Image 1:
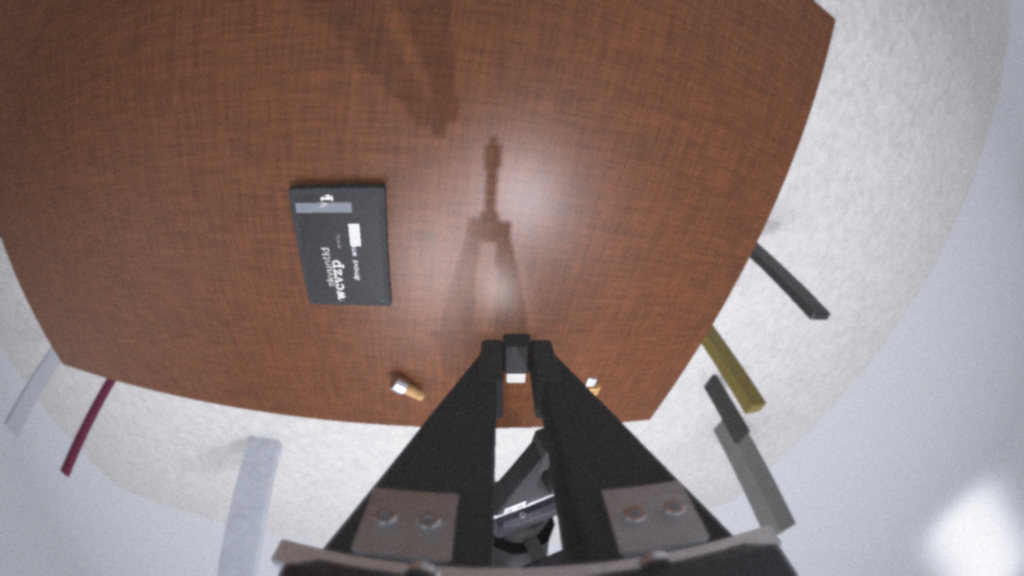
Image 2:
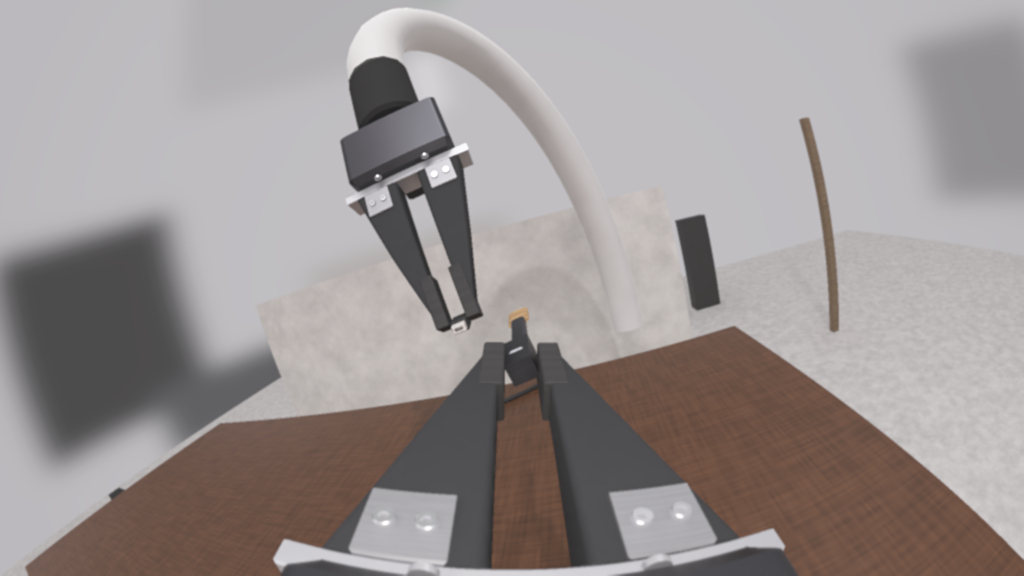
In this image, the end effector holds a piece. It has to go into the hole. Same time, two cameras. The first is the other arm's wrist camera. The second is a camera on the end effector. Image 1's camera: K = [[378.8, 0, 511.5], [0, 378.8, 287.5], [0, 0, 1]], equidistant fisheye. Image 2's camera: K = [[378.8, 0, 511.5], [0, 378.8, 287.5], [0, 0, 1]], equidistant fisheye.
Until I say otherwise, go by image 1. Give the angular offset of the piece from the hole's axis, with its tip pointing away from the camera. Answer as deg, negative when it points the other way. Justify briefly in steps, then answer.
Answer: Tip at x=592, y=378
10 mm back along its center line: x=586, y=390
If it were straight, that would be at x=589, y=392
The difference has a component of 1.3 px further from the camera
At about 1.64 px/mm, that's 1.3 / 1.64 = 0.8 mm
Its back end leans asin(0.8 / 10) = 5° that way, so its tip points nearer to the camera
So: -5
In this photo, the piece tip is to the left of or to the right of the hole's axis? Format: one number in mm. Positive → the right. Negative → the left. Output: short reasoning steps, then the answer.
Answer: Tip at x=592, y=378, hole at x=515, y=378
Gap along the axis ≈ 3.2 mm
Pushed straight in, it lands at x=593, y=373
Its miss has a component of 76.9 px to the right
Scale that way ≈ 2.31 px/mm
Offset = 76.9 / 2.31 = 33.3 mm
So: 33.3
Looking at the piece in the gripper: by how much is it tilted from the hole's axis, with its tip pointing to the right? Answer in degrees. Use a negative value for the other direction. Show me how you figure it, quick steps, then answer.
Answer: Tip at x=592, y=378
10 mm back along its center line: x=586, y=390
If it were straight, that would be at x=589, y=392
The difference has a component of 2.3 px to the left
At about 2.13 px/mm, that's 2.3 / 2.13 = 1.1 mm
Its back end leans asin(1.1 / 10) = 6° that way, so its tip points to the right
So: 6
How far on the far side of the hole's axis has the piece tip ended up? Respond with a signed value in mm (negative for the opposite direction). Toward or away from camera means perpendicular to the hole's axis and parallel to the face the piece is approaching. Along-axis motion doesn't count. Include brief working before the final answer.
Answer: Image 1: tip at x=592, y=378, hole at x=515, y=378
Image 2: tip at x=517, y=309, hole at x=458, y=329
Let g be the gap along the axis, d the offset away from image 1's camera, and s the offset to the right in image 1
s ≈ 33.3 mm
In image 1 it looks -0.7 mm out along the axis: 0.65 g - 0.75 d + 0.12 s = -0.7
In image 2 it looks -20.7 mm out along the axis: 0.25 g + 0.55 d - 0.8 s = -20.7
Solving: g = 3.4 mm, d = 9.2 mm
So: 9.2
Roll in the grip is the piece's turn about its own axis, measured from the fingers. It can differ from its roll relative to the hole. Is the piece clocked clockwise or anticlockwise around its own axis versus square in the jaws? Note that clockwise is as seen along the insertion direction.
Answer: Anticlockwise
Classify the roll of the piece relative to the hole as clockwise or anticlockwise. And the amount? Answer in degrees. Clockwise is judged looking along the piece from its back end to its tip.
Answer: Hard to tell from this view: somewhere between 4° clockwise and 25° anticlockwise. A closer look or another angle would help.
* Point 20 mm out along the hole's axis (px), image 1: x=514, y=406
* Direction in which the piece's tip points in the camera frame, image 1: [0.11, -0.75, -0.66]
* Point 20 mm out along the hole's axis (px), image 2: x=455, y=338
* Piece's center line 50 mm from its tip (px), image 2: x=520, y=346
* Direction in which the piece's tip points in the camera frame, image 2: [-0.01, -0.26, 0.97]
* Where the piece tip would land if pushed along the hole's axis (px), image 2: x=517, y=308
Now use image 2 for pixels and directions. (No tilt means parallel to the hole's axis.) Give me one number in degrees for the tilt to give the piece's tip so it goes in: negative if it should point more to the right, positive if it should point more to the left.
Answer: +3°
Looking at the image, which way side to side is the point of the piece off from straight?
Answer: Right
